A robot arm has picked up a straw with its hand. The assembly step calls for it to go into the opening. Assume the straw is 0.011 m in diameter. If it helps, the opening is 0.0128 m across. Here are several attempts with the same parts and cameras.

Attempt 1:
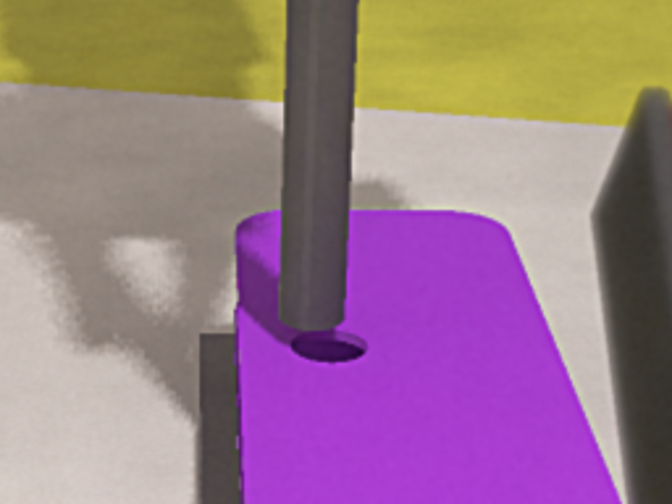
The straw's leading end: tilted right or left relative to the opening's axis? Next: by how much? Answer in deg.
0°
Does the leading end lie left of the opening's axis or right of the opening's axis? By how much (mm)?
Left, 3.1 mm
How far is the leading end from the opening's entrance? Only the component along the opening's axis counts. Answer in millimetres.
4.3 mm

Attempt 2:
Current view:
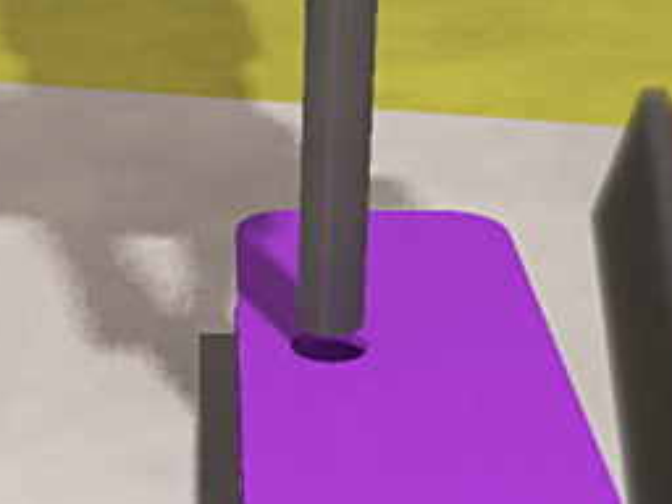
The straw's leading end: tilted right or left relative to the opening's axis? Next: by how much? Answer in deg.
0°
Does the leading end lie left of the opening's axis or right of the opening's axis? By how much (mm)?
0.0 mm
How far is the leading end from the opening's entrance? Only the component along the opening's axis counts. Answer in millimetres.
4.3 mm

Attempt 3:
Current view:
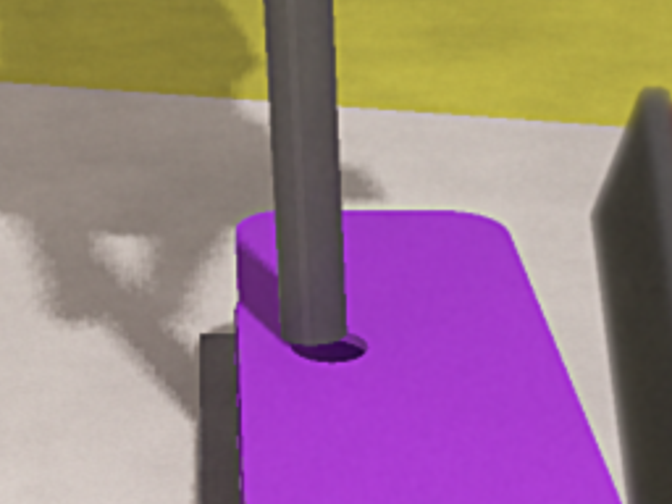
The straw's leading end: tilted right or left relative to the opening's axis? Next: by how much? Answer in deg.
Right, 4°
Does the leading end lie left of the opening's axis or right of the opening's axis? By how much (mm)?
Left, 2.5 mm
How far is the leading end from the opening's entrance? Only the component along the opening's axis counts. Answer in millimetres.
0.9 mm

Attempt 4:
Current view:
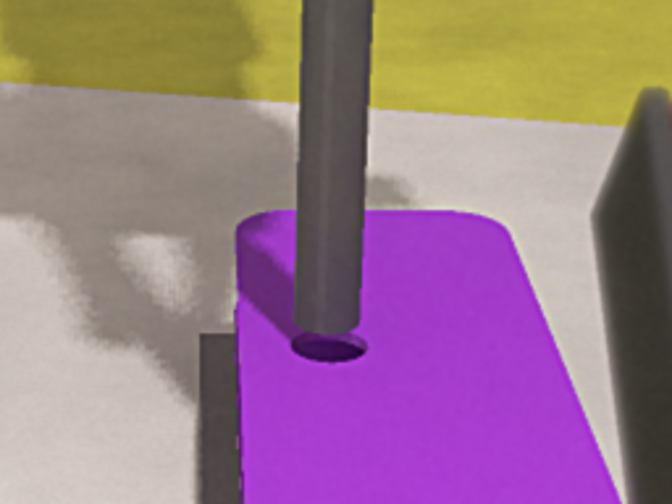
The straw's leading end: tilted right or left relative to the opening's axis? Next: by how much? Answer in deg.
0°
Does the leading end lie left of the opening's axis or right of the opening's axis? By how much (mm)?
Left, 0.6 mm
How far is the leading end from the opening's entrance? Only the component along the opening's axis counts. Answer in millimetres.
3.9 mm

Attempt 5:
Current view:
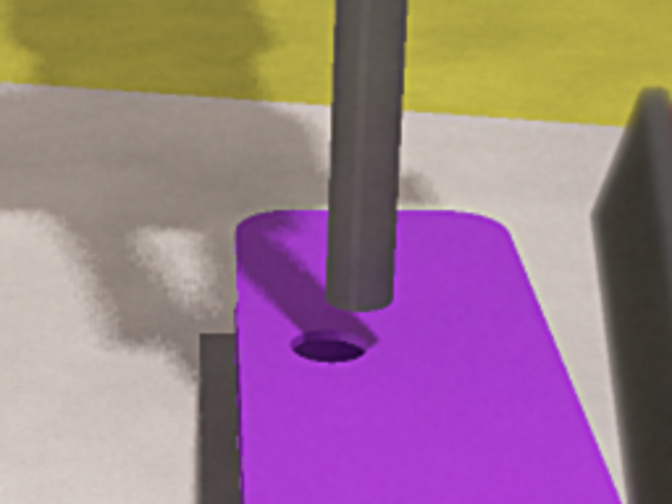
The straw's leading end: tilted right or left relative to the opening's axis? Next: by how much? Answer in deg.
0°
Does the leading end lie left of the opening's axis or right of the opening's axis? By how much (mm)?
Right, 4.5 mm
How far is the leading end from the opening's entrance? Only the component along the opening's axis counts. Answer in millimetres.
9.3 mm

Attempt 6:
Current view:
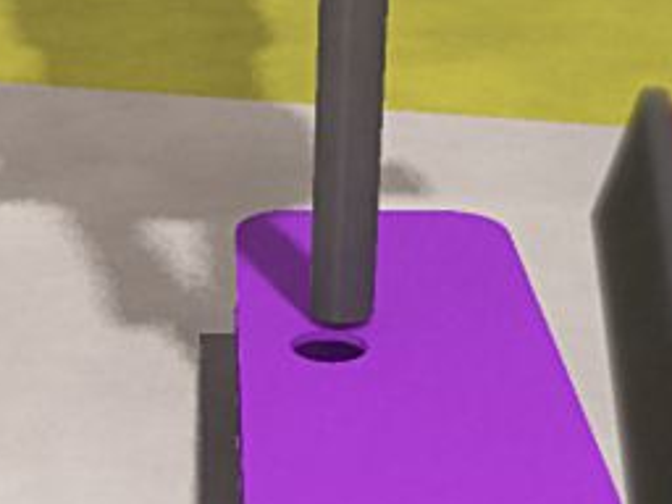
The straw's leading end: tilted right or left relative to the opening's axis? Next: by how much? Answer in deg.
0°
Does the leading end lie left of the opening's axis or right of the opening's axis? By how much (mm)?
Right, 1.8 mm
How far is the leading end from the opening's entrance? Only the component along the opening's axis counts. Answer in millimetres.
1.9 mm

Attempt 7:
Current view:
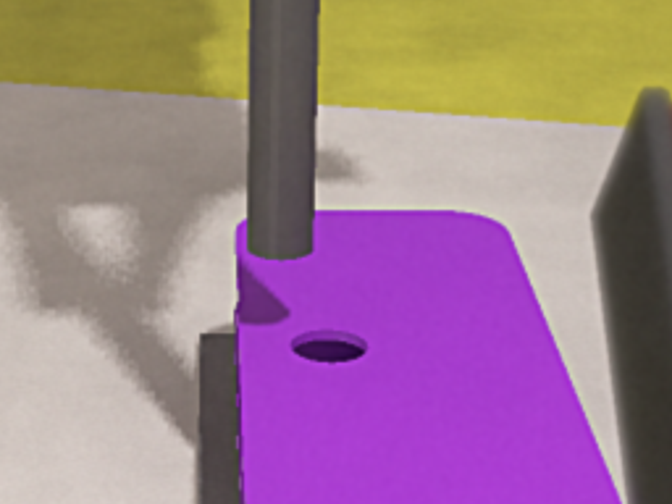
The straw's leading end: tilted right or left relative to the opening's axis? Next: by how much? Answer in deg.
0°
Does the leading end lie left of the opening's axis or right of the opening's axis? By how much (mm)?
Left, 8.5 mm
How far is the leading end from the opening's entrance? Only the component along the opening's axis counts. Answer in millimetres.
15.0 mm

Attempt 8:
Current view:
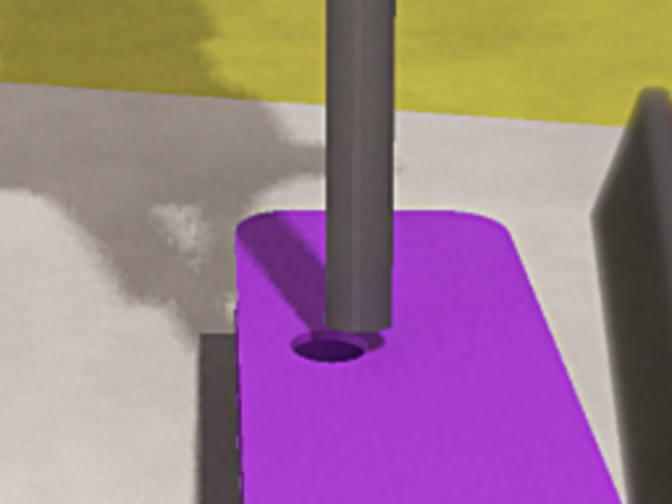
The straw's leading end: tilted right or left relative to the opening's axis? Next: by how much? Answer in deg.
Right, 2°
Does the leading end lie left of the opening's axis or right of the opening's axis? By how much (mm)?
Right, 4.6 mm
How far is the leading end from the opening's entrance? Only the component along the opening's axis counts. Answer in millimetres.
3.7 mm
